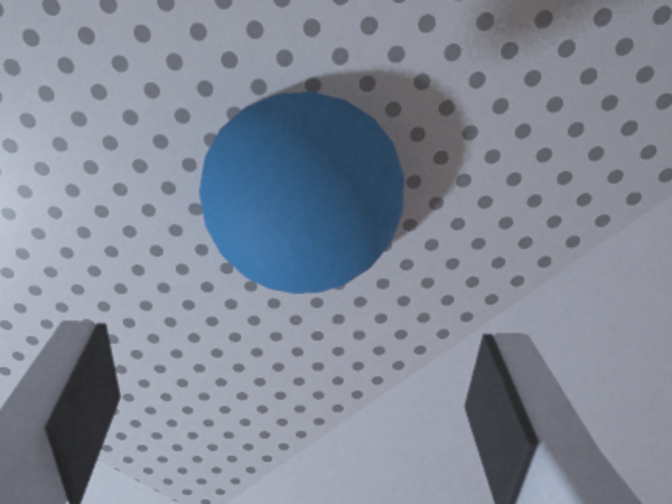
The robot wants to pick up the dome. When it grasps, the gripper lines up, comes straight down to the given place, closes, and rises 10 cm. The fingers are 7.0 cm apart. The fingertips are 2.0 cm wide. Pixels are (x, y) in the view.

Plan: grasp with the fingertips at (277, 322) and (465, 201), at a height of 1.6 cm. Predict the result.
It slips out as the fingers close.
